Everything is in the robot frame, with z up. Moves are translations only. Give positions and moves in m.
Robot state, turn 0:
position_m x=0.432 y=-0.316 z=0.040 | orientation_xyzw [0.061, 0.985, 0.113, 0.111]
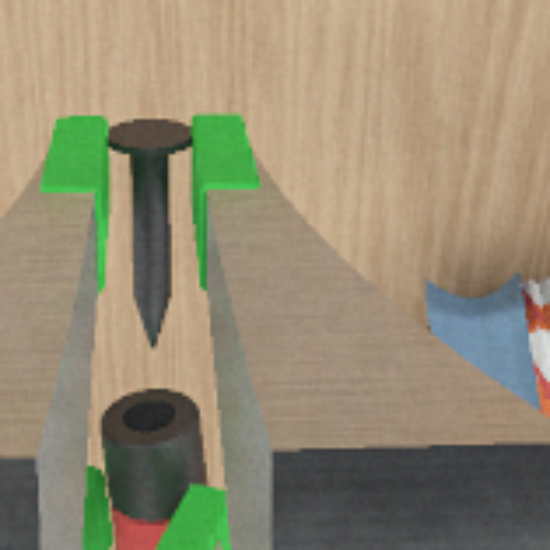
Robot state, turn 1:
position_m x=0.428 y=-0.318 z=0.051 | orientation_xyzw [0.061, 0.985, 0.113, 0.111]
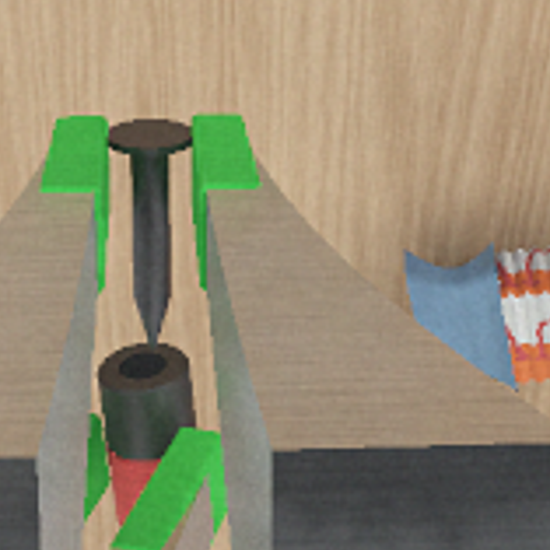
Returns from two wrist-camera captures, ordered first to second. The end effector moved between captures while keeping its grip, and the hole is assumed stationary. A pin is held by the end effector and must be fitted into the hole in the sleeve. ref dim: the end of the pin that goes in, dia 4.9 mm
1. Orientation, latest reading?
[0.061, 0.985, 0.113, 0.111]
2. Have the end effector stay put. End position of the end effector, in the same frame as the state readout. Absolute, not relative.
x=0.428 y=-0.318 z=0.051
